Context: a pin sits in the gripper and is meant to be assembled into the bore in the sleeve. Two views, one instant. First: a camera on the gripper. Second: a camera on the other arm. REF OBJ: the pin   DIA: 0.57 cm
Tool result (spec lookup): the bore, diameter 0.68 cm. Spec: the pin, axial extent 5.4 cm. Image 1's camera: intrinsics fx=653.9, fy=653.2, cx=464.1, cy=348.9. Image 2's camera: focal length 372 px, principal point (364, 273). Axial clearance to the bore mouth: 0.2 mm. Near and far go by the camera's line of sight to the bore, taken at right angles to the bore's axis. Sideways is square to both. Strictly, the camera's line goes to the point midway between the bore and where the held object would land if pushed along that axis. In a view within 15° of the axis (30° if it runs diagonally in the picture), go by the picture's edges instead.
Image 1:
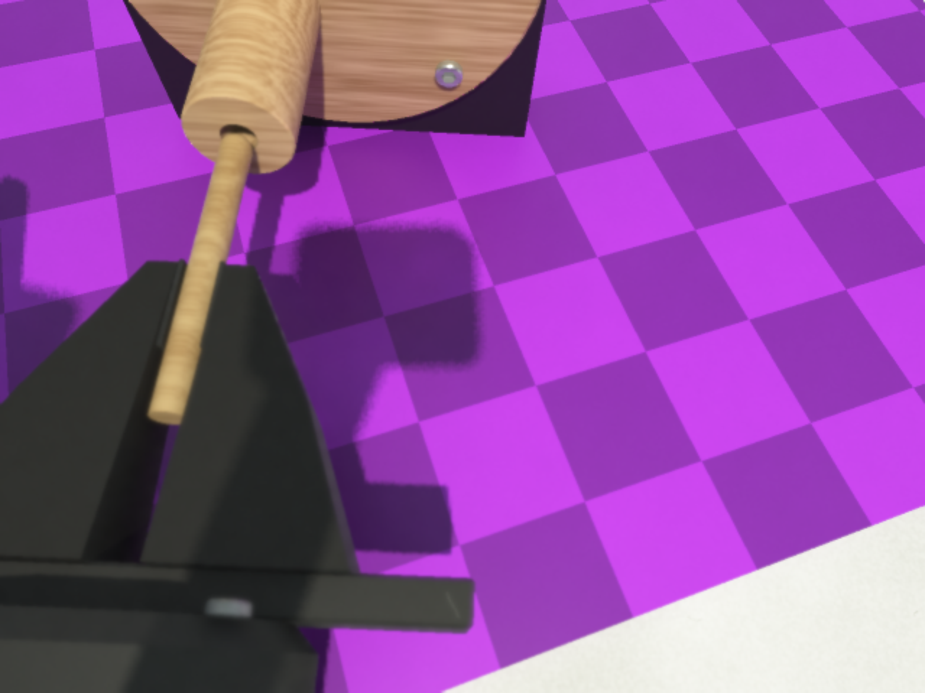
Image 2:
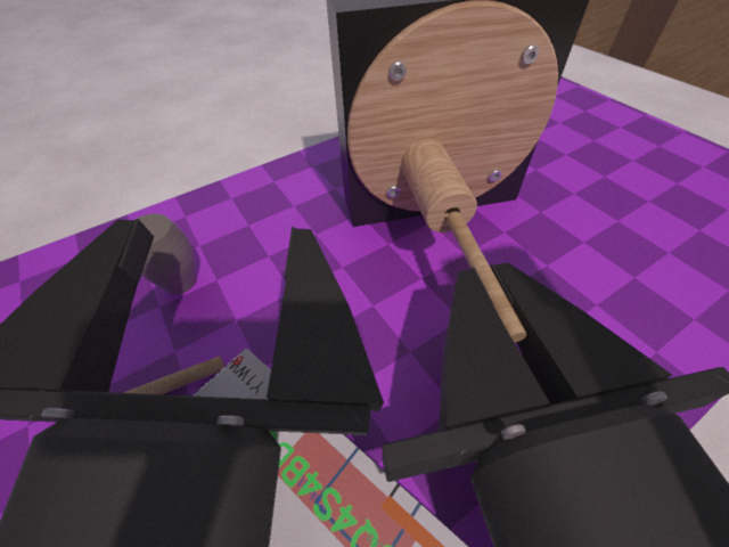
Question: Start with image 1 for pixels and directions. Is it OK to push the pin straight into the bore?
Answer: Yes. It's lined up and straight, so slide it straight in.
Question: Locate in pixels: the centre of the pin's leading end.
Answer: (239, 138)
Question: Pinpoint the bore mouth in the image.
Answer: (239, 137)
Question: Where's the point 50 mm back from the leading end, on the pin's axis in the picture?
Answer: (175, 392)
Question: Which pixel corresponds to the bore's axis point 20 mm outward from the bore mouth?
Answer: (216, 227)
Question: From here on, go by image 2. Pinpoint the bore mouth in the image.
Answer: (451, 214)
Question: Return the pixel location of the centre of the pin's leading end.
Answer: (452, 214)
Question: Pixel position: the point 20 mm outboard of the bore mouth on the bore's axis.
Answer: (471, 252)
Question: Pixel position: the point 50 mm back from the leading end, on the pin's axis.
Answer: (510, 326)
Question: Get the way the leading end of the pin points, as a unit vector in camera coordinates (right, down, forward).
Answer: [-0.20, -0.76, 0.62]
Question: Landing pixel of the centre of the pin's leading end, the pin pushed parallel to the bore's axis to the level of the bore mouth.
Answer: (451, 214)
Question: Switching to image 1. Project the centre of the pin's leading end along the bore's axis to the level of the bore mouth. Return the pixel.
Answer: (239, 137)
